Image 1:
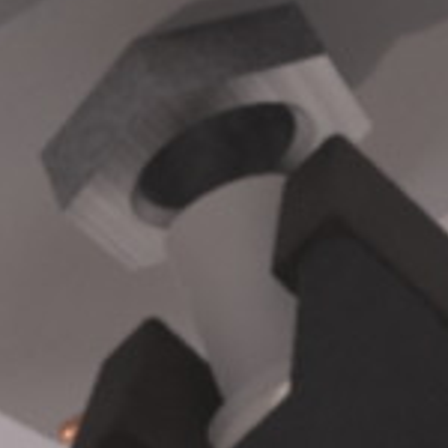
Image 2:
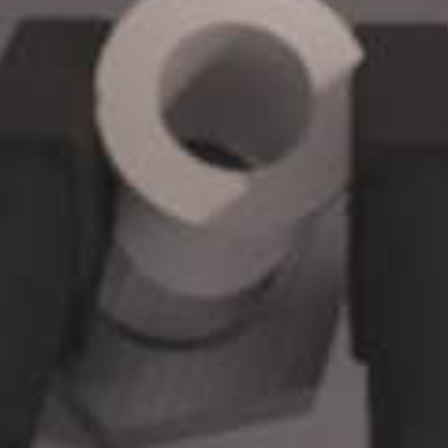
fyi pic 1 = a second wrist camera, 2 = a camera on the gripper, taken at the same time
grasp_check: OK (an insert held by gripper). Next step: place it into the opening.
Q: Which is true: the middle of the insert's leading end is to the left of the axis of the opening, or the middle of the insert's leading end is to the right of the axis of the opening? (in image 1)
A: Left
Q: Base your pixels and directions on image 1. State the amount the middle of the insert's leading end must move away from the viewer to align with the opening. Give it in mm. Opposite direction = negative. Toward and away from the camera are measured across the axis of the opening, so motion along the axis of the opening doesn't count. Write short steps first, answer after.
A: Image 1: leading end at (233, 220), opening at (224, 167)
Image 2: leading end at (204, 205), opening at (179, 227)
Let g be the gap along the axis, d the offset away from image 1's camera, and s the offset to the right in image 1
s ≈ -1.7 mm
In image 1 it looks 5.5 mm out along the axis: 0.87 g + 0.49 d = 5.5
In image 2 it looks 2.2 mm out along the axis: 0.36 g + 0.89 d + 0.28 s = 2.2
Solving: g = 6.0 mm, d = 0.6 mm
=> -0.6
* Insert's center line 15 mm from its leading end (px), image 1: (287, 341)
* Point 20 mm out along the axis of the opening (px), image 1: (301, 321)
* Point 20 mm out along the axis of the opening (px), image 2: (195, 137)
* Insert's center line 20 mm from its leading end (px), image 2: (231, 110)
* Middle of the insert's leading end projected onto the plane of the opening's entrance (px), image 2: (199, 230)
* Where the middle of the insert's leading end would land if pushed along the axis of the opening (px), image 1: (212, 177)
